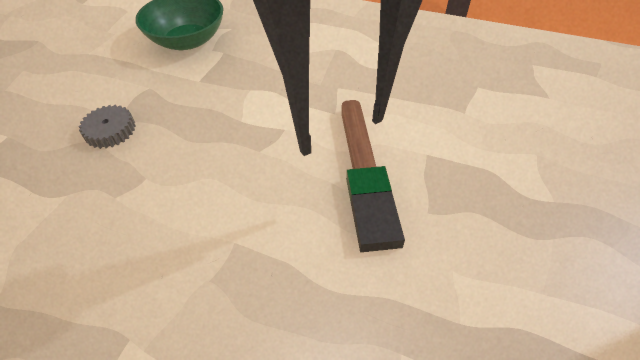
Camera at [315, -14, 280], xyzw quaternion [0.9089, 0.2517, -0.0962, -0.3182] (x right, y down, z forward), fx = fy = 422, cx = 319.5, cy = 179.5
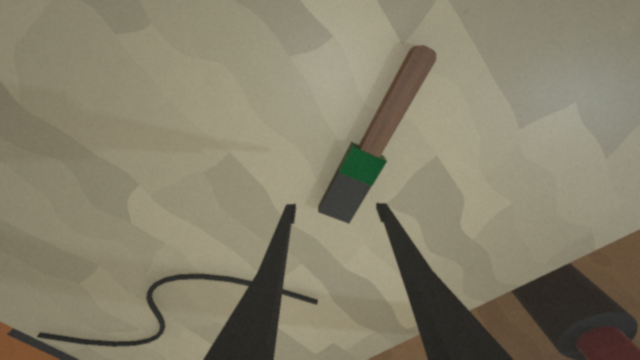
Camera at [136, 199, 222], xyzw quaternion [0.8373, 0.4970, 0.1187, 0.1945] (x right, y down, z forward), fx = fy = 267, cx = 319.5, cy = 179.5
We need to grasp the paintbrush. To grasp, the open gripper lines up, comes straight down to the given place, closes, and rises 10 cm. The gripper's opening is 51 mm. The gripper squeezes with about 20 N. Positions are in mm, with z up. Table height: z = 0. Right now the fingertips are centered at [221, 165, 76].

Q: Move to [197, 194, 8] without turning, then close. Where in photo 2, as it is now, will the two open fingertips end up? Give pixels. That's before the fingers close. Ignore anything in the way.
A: [317, 125] and [380, 124]

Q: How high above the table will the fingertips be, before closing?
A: 8 mm

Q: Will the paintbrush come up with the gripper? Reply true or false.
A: false
